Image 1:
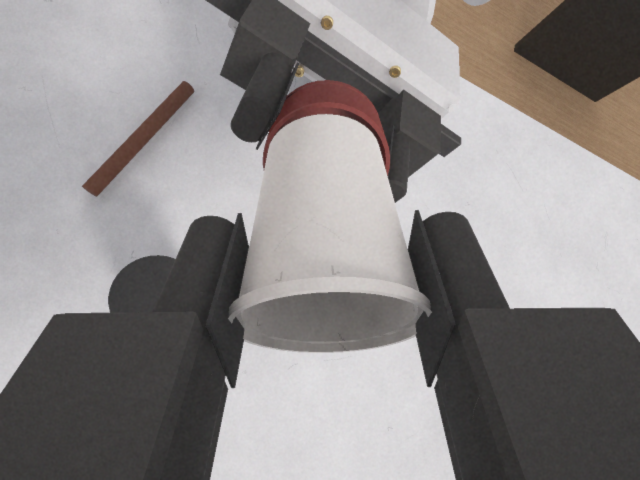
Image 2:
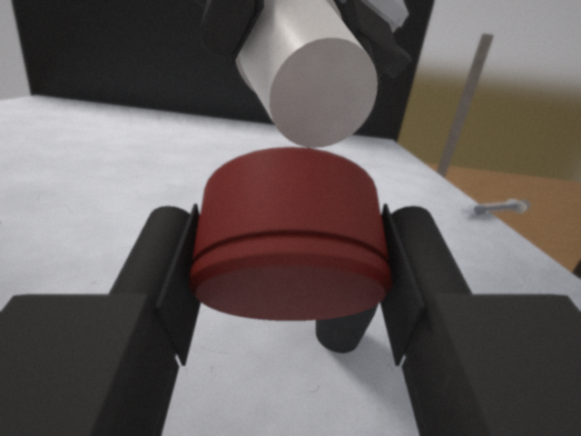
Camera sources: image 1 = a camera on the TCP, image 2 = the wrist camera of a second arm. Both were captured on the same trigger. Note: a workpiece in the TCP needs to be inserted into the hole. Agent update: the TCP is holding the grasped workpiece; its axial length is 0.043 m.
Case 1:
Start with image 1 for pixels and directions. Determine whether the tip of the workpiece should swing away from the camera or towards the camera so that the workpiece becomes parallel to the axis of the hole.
away
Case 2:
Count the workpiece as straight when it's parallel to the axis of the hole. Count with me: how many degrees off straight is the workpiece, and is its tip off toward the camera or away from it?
20 degrees, toward the camera.
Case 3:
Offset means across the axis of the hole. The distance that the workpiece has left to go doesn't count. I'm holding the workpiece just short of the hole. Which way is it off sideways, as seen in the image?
Left.
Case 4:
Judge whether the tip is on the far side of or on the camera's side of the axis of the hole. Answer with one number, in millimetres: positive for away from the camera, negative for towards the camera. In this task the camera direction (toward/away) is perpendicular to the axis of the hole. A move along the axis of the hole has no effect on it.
-14.7
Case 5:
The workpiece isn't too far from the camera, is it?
No, it isn't.
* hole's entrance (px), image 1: (326, 167)
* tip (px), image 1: (323, 159)
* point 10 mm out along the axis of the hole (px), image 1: (326, 182)
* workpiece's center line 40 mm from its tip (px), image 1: (329, 311)
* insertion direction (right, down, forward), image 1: [0.01, -0.64, 0.77]
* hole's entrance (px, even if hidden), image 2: (290, 203)
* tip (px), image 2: (324, 99)
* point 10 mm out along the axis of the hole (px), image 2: (290, 171)
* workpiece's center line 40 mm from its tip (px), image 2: (291, 49)
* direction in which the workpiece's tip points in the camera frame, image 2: [0.20, 0.67, -0.71]
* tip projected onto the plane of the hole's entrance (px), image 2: (329, 173)
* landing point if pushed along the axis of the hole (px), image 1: (323, 123)
